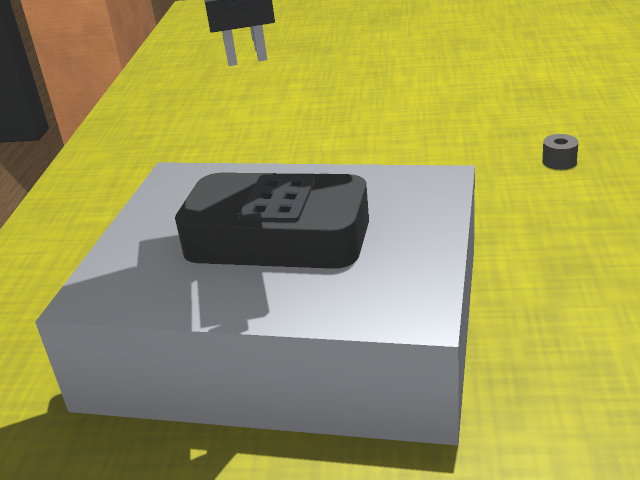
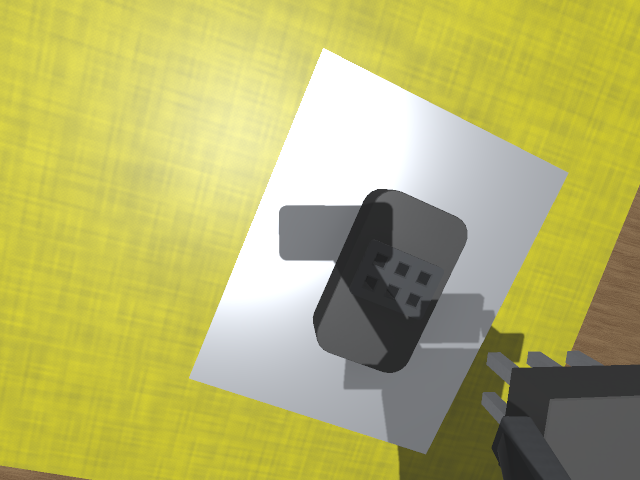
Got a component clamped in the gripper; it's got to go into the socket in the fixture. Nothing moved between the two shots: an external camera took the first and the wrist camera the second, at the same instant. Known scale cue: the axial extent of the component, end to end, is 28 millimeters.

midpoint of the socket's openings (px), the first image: (278, 195)
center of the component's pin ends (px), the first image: (245, 51)
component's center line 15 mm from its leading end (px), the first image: (239, 15)
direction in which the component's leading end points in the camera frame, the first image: [0.10, 0.83, 0.55]
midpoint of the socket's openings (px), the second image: (397, 281)
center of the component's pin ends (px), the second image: (530, 377)
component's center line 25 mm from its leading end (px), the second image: (610, 441)
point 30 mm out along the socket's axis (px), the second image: (421, 301)
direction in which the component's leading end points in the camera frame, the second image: [-0.12, -0.17, 0.98]
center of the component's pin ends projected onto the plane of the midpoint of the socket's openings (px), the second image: (423, 292)
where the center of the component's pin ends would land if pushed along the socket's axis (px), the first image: (269, 211)
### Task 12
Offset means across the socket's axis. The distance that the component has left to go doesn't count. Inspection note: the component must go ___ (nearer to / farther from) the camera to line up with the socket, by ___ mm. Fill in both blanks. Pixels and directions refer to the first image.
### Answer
Farther from, 14.0 mm
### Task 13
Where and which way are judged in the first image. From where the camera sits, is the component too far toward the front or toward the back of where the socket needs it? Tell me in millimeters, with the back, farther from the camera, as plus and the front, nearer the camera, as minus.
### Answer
-14.0 mm
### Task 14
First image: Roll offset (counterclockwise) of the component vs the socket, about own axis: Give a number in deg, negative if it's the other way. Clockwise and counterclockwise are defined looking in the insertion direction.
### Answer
21
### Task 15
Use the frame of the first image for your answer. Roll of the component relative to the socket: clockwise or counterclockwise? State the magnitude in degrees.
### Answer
counterclockwise, 21°
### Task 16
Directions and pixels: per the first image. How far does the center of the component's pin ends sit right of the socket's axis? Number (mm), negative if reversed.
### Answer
-5.1
